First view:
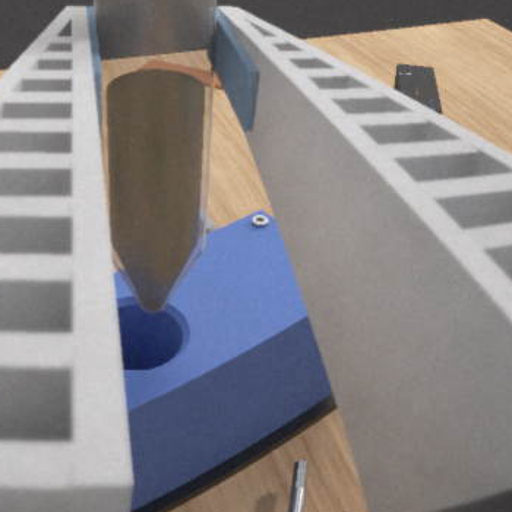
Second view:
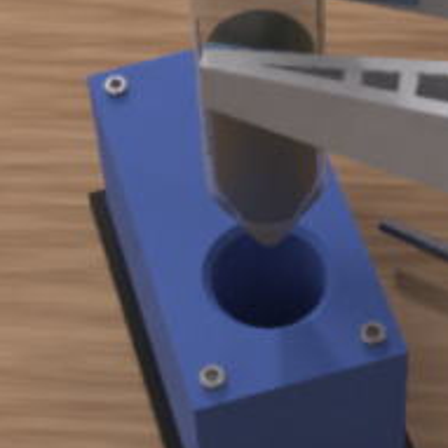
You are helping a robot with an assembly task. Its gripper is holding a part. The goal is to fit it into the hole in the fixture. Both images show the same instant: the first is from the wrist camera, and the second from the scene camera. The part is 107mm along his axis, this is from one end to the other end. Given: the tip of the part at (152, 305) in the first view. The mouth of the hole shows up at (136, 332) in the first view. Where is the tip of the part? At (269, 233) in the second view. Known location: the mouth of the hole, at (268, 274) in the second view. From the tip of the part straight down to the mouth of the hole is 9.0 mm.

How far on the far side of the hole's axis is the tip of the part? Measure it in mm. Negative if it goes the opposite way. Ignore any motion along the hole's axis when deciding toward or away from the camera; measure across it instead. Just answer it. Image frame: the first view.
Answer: 1
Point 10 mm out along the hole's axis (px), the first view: (136, 304)
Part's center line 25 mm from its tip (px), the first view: (154, 226)
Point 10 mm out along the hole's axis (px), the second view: (266, 247)
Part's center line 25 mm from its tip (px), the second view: (265, 162)
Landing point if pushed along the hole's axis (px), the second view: (270, 257)
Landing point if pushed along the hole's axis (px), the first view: (151, 330)
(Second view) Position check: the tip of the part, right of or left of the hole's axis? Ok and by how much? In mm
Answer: 1 mm right
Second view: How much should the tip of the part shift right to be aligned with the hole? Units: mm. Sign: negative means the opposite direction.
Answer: -1
